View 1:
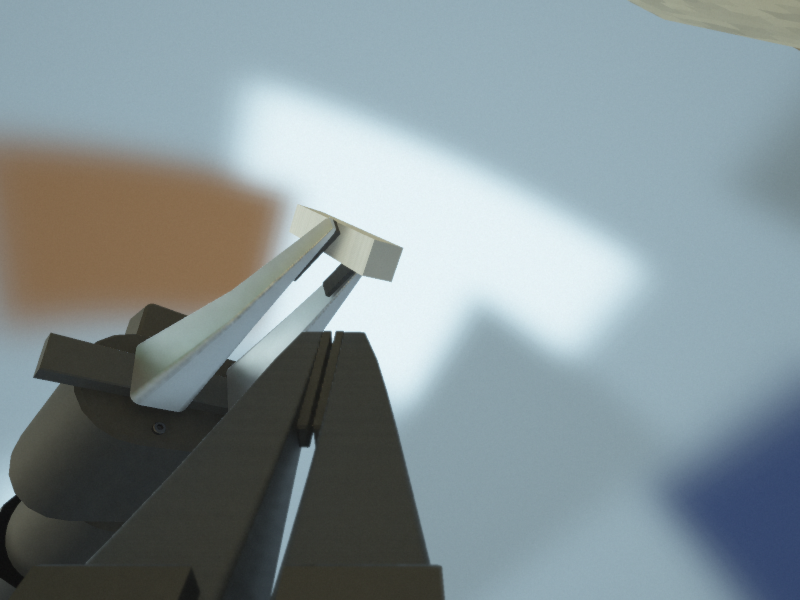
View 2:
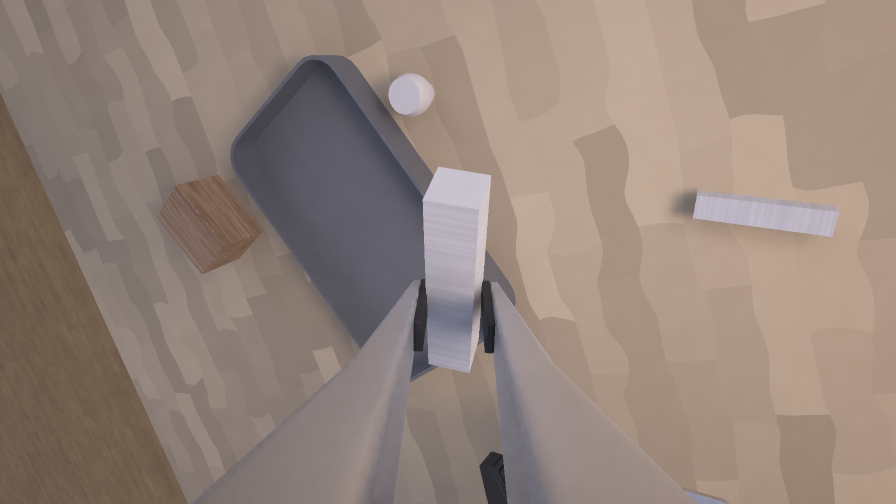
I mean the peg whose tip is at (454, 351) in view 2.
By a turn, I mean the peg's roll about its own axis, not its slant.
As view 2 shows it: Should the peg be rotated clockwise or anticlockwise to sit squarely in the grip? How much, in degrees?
13° anticlockwise
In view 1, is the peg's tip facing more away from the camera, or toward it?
toward
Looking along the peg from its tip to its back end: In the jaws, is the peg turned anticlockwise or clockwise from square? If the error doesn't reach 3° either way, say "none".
anticlockwise
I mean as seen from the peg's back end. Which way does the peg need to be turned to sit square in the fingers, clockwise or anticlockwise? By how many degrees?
13° anticlockwise
